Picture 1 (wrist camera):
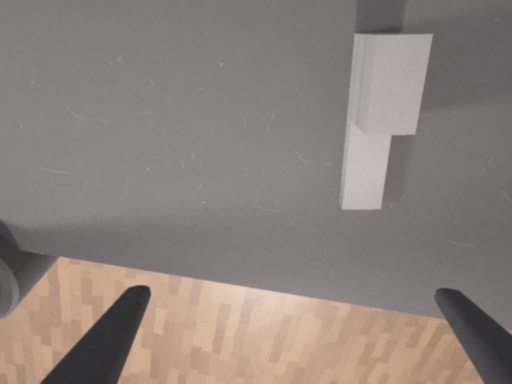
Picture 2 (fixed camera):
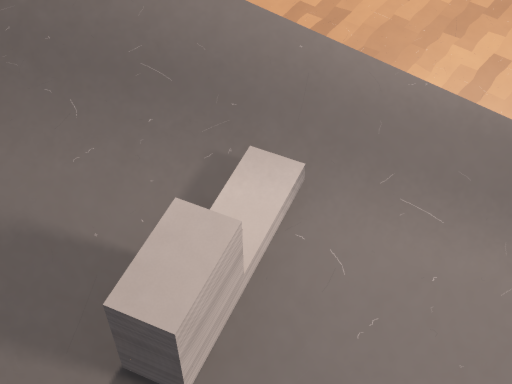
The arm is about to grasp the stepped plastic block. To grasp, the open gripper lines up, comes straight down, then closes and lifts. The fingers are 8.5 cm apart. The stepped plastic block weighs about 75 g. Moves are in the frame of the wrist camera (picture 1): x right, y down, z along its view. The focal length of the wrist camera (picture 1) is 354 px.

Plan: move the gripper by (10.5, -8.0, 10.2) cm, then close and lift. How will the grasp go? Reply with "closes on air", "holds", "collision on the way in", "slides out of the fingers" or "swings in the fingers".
collision on the way in

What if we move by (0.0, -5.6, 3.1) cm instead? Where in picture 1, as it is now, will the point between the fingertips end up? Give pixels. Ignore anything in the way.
(284, 124)

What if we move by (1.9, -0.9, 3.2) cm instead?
(333, 246)
